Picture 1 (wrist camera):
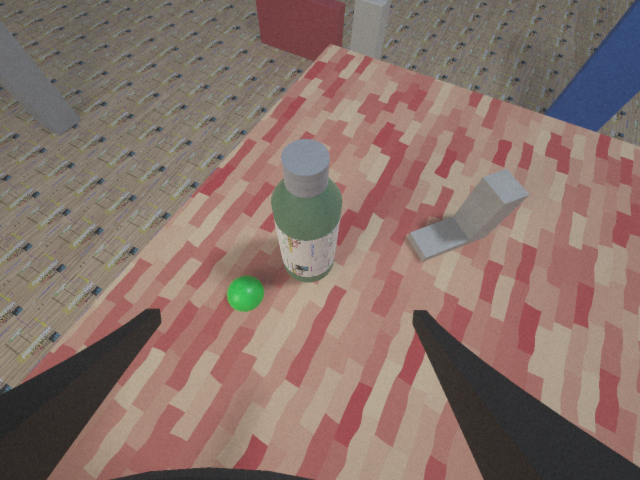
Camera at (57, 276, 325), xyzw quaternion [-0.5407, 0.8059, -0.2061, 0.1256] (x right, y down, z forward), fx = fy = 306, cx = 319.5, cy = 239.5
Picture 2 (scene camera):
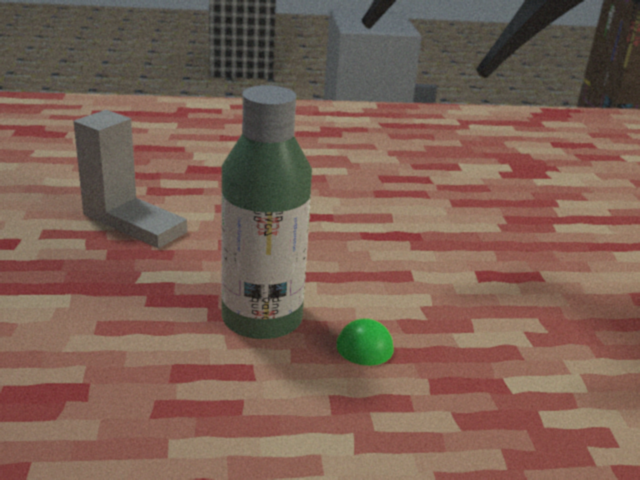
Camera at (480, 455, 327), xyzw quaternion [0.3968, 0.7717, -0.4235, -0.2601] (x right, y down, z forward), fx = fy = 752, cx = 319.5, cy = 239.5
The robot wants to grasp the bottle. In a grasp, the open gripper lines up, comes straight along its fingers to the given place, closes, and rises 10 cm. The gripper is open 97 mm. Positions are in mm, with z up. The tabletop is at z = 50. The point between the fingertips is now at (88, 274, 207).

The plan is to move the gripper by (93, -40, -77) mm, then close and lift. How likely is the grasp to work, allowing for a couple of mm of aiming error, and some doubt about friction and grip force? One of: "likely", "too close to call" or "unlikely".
likely
